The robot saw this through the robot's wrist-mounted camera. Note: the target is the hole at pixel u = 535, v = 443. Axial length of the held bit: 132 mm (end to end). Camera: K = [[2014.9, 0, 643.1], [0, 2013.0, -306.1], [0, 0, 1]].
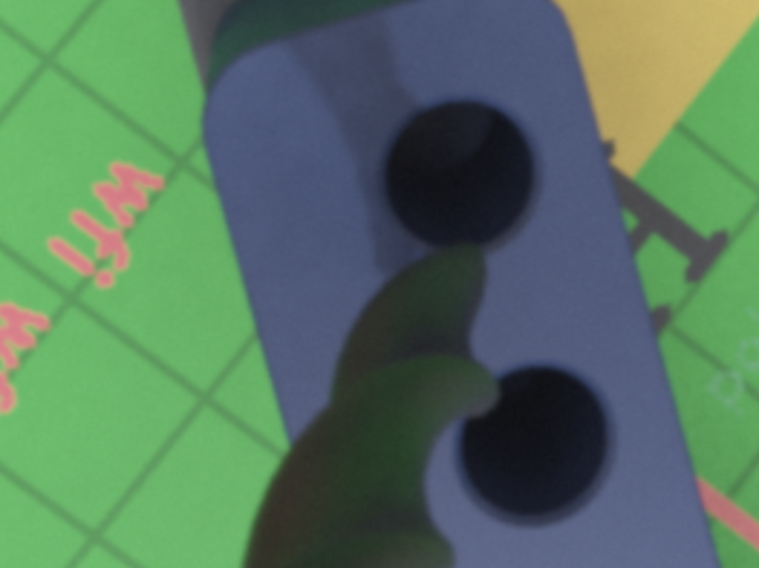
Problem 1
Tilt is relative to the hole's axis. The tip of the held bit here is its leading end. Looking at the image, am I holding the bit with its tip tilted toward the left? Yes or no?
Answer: No

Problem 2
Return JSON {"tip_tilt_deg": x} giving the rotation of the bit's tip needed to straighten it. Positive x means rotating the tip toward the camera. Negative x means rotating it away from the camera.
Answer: {"tip_tilt_deg": 4}

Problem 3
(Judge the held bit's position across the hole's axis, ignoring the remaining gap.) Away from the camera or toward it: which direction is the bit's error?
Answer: Toward the camera.

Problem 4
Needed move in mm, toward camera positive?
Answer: -16 mm

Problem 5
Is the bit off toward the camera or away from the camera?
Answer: toward the camera

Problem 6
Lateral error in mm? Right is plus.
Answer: -3 mm

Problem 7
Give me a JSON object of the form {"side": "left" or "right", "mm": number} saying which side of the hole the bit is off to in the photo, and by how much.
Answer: {"side": "left", "mm": 3}

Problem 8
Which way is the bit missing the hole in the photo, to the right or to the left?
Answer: It's missing it to the left.
